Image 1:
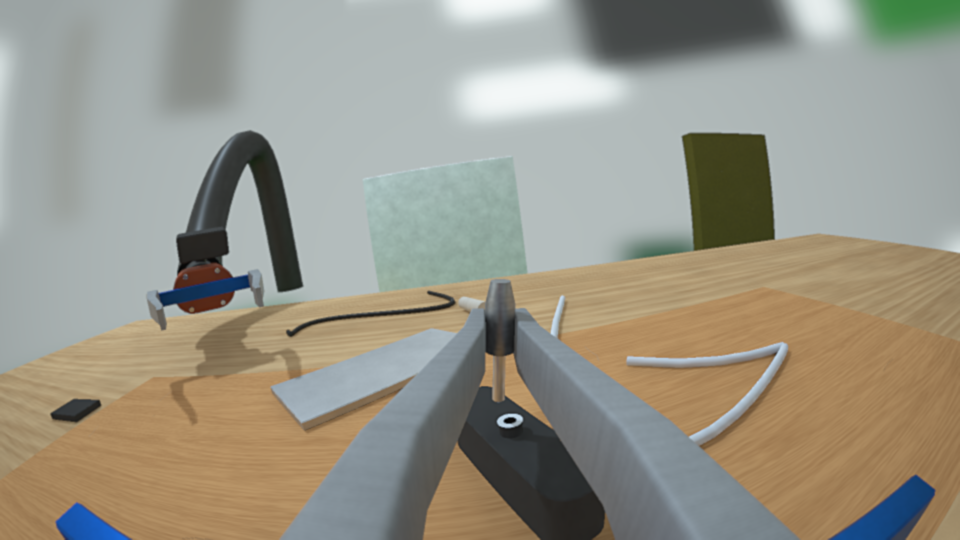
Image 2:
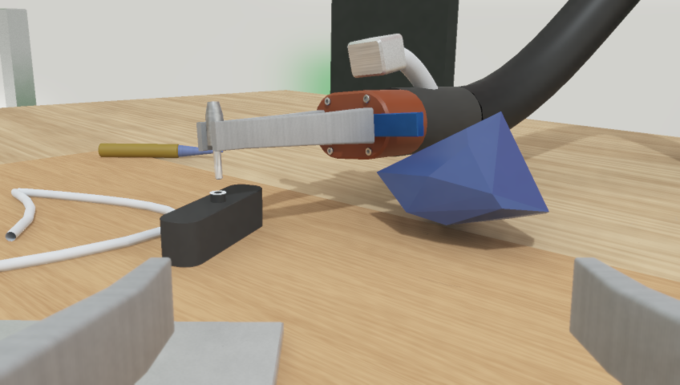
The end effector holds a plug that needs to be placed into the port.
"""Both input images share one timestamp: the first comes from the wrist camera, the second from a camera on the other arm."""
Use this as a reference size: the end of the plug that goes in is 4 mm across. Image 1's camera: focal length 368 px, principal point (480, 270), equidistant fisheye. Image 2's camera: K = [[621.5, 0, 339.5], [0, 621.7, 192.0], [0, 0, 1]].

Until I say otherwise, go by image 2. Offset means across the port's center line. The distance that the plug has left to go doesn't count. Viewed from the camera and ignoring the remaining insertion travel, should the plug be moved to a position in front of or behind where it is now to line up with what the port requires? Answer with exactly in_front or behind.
behind
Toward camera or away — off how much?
3 mm toward the camera.
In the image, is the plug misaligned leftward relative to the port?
No
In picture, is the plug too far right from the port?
Yes
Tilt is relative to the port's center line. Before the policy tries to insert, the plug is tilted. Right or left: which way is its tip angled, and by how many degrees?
Right, 2 degrees
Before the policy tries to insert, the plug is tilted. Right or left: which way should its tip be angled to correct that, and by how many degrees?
Left, 2 degrees
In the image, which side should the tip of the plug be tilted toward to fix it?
Left
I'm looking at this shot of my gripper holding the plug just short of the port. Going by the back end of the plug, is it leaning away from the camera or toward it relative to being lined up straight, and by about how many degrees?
Away from the camera, 7°
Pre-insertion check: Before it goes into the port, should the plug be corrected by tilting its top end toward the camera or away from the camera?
Its top end should be tilted 7° toward the camera.
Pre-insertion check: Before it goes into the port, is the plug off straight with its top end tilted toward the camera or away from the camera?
Its top end is tilted 7° away from the camera.
